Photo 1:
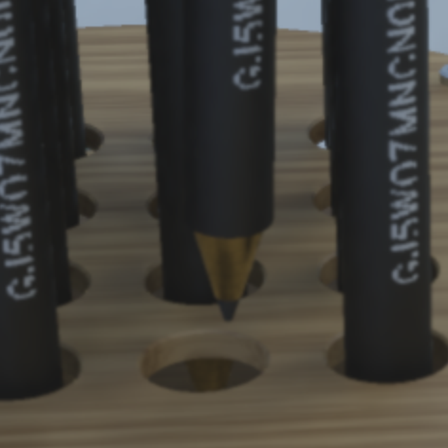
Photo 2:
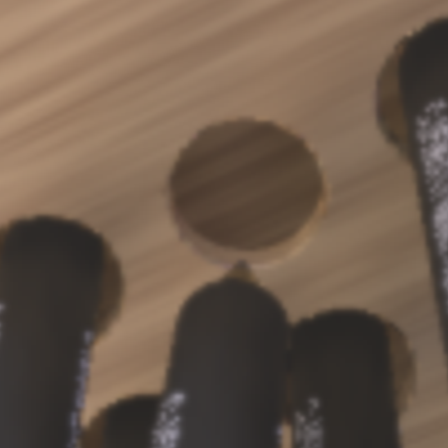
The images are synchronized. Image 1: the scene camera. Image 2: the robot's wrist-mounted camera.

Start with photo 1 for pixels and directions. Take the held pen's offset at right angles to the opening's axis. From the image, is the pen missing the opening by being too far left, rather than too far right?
No
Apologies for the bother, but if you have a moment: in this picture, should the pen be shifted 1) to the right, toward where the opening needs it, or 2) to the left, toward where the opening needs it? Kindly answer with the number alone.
2
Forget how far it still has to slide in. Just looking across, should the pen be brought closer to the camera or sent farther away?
closer
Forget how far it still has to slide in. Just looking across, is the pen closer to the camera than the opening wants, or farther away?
farther away
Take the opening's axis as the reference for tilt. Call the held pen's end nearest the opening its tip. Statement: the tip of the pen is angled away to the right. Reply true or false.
false
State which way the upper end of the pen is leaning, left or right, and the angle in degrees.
Right, 3 degrees
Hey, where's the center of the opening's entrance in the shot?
(203, 360)
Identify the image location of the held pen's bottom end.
(228, 319)
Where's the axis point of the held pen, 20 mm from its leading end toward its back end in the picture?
(229, 174)
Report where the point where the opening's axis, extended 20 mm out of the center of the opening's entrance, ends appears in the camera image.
(195, 212)
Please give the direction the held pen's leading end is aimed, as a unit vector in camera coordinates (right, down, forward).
[-0.07, 0.87, 0.48]
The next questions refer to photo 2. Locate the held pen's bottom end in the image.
(242, 265)
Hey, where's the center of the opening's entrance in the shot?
(246, 195)
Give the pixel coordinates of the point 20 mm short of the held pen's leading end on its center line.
(228, 361)
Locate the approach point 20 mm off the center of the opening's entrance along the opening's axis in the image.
(245, 287)
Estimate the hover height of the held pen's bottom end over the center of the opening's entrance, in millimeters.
3 mm
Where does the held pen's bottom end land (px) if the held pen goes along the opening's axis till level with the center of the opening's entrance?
(242, 253)
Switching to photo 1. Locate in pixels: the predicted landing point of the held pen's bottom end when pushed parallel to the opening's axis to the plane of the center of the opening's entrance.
(229, 338)
